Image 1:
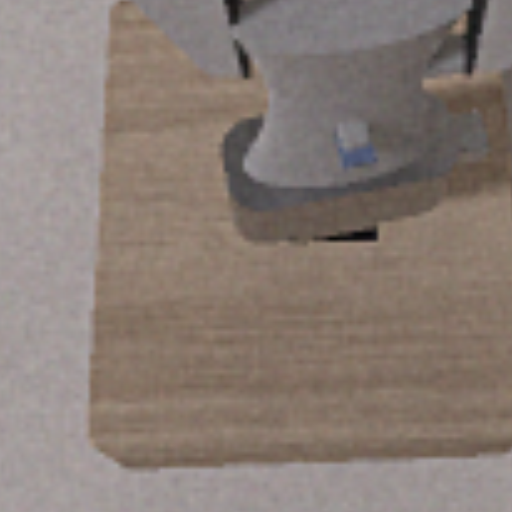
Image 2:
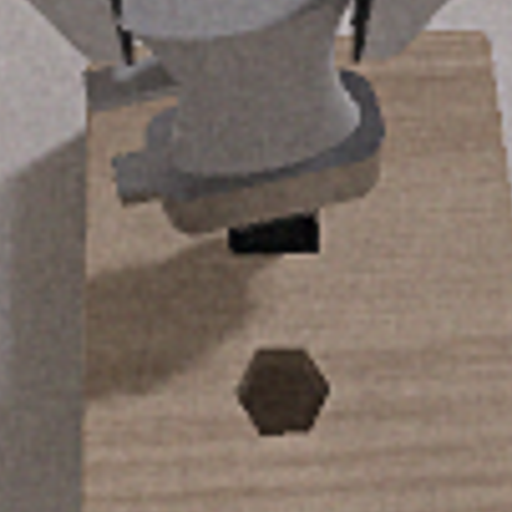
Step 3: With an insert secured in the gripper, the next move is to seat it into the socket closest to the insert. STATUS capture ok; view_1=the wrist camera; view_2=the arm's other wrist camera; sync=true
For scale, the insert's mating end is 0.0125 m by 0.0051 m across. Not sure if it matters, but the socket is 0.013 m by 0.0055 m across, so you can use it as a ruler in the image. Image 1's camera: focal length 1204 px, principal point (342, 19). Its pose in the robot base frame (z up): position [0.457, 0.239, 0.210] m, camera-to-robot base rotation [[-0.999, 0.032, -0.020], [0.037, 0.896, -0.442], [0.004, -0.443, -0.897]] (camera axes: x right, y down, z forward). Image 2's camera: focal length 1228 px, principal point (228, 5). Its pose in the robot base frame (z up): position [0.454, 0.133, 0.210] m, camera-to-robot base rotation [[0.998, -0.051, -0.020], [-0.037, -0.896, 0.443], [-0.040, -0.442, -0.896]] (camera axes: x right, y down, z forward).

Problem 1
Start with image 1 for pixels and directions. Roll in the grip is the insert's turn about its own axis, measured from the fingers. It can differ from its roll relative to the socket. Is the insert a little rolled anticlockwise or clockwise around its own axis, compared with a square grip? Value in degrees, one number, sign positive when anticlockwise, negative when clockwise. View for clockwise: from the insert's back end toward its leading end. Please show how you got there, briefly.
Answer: Across its leading end, its midline runs from (293, 227) to (371, 212)
Square in the fingers, that would run from (293, 220) to (372, 220)
So it's rolled about 11° anticlockwise
Final answer: 11
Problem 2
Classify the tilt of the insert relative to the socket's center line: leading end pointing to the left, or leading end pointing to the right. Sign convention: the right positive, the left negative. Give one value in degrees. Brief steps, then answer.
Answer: Leading end at (332, 220)
50 mm back along its center line: (346, 92)
If it were straight, that would be at (331, 92)
The difference has a component of 15.2 px to the right
At about 8.85 px/mm, that's 15.2 / 8.85 = 1.7 mm
Its back end leans asin(1.7 / 50) = 2° that way, so its leading end points to the left
Final answer: -2
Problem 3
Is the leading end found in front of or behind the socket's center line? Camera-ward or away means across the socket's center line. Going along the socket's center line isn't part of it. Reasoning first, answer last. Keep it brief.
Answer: Image 1: leading end at (332, 220), socket at (333, 222)
Image 2: leading end at (273, 208), socket at (273, 235)
Let g be the gap along the axis, d the offset away from image 1's camera, and s the offset to the right in image 1
s ≈ -0.1 mm
In image 1 it looks 0.3 mm out along the axis: 0.29 g + 0.96 d = 0.3
In image 2 it looks 3.9 mm out along the axis: 0.27 g - 0.96 d - 0.01 s = 3.9
Solving: g = 7.5 mm, d = -2.0 mm
Final answer: in front
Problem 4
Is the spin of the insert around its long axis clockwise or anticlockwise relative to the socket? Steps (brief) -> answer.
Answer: Across its leading end, its midline runs from (293, 227) to (371, 212)
Matched to the socket, that would run from (293, 221) to (372, 219)
So it's rolled about 10° anticlockwise
Final answer: anticlockwise
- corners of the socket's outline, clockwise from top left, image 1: (291, 206), (374, 204), (375, 237), (292, 240)
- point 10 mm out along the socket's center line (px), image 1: (333, 203)
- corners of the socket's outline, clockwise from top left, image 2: (230, 219), (315, 215), (317, 250), (231, 254)
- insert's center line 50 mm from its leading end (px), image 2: (255, 76)
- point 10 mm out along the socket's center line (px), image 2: (273, 216)
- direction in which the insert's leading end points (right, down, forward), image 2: [0.07, 0.44, 0.89]
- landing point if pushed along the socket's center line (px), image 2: (274, 222)
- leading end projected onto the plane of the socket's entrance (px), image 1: (333, 234)
